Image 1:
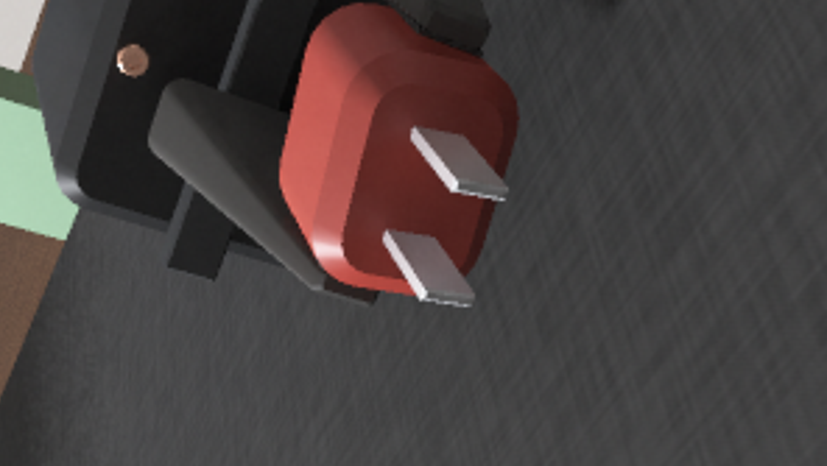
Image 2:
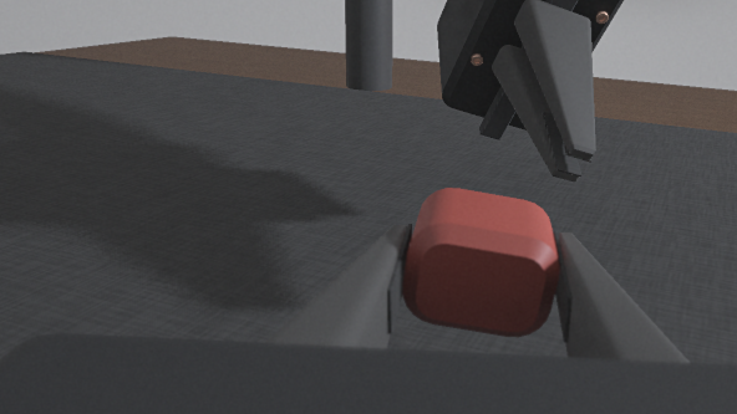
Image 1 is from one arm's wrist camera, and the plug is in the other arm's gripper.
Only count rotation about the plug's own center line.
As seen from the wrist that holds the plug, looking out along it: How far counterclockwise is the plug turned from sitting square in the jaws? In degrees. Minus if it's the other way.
-8

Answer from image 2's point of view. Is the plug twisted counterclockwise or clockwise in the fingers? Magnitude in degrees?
8 degrees clockwise

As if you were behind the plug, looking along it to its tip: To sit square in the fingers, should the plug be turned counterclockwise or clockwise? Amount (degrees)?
8 degrees counterclockwise

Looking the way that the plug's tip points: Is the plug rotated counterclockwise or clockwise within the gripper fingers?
Clockwise
